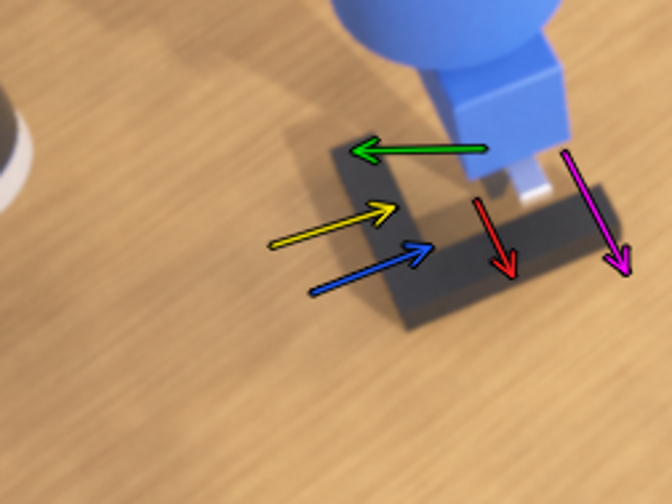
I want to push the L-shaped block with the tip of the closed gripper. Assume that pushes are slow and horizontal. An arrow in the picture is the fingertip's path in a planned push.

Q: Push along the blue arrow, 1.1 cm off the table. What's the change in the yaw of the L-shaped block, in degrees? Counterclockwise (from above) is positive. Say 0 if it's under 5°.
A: 0
